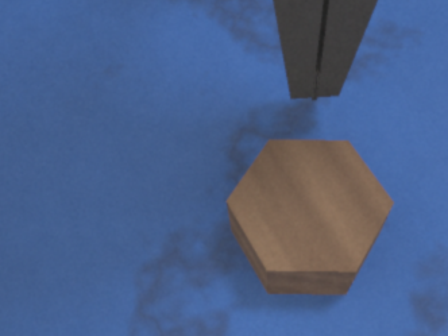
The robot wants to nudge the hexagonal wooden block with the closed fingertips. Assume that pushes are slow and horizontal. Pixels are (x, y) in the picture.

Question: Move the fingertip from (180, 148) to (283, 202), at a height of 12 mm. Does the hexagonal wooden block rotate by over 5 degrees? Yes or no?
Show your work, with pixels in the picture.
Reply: In the picture, it goes mostly right.
The center of mass is at (307, 217).
The push's line passes through the center of mass.
Pushing right, through the center of mass, slides it with almost no turn.
Answer: No
